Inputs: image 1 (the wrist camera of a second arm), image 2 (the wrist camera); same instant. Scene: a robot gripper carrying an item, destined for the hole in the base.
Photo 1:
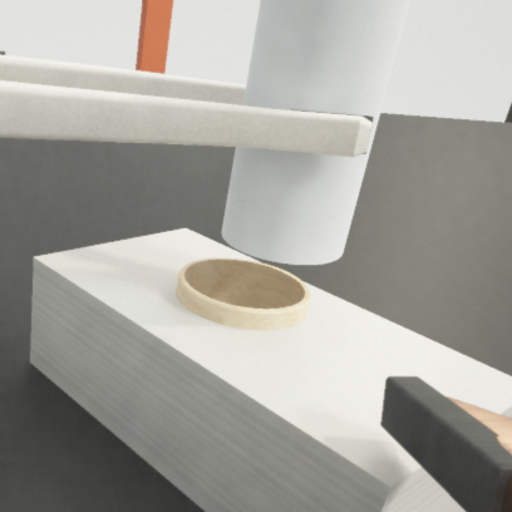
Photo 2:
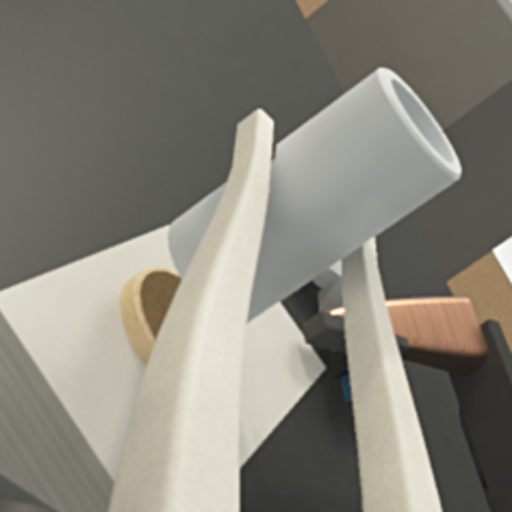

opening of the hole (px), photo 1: (244, 282)
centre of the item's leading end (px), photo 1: (281, 240)
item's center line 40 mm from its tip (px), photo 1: (322, 48)
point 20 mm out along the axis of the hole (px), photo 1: (261, 197)
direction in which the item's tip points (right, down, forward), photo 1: [-0.08, 0.87, 0.49]
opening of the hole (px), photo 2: (187, 325)
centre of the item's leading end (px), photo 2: (211, 271)
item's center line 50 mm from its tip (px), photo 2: (397, 138)
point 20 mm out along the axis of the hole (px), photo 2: (257, 273)
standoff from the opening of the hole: 10.2 mm
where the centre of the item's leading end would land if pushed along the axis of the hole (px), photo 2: (176, 297)
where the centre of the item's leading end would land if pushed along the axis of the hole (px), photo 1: (272, 282)

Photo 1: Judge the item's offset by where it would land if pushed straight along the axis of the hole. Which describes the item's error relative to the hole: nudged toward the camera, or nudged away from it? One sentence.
It's nudged away from the camera.

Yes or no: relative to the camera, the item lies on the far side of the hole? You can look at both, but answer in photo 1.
Yes

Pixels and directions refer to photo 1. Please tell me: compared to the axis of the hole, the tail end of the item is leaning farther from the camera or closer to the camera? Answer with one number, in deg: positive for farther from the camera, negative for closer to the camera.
-1

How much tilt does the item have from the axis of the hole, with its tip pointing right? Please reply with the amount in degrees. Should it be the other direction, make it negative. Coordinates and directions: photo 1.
0

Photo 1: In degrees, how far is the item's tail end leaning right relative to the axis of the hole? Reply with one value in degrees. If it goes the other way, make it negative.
0

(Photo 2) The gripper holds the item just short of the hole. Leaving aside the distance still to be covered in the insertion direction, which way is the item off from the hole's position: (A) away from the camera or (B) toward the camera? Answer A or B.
A

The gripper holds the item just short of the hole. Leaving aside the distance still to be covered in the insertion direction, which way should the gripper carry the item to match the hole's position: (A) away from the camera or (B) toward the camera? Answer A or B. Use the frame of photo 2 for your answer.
B
